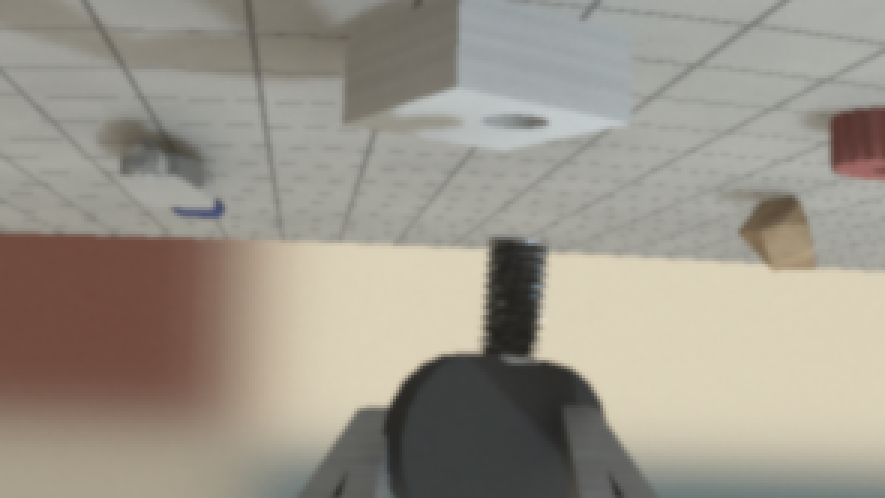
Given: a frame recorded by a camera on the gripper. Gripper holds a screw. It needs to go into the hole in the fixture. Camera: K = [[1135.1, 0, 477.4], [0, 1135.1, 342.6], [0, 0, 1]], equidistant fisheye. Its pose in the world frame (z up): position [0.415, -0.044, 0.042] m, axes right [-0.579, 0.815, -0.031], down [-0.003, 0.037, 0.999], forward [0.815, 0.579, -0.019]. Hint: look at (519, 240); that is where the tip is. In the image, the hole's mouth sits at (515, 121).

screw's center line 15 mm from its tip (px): (508, 364)
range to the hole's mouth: 14.4 cm
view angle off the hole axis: 78 degrees
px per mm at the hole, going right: 8.0
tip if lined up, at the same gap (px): (512, 243)
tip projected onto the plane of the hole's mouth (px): (522, 114)
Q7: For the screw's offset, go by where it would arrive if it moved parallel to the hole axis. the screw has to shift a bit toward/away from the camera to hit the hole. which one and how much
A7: away, 4.4 mm
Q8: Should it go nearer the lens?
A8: No
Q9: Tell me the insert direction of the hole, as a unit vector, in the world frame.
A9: [0.00, 0.00, -1.00]
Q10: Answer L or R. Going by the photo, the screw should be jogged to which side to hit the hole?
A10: L
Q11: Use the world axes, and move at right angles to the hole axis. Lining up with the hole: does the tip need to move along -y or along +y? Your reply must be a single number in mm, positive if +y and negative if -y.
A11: 2.0
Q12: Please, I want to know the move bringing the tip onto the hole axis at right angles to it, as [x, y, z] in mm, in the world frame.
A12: [4.0, 2.0, 0.0]
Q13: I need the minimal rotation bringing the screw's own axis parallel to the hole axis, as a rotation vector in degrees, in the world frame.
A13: [-4, -1, 0]
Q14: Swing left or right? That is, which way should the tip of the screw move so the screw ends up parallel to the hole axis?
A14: left
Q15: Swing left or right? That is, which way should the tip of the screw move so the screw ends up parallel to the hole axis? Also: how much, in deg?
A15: 4 degrees left
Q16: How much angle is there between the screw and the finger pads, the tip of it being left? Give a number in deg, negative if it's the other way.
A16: -5
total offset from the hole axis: 4.5 mm
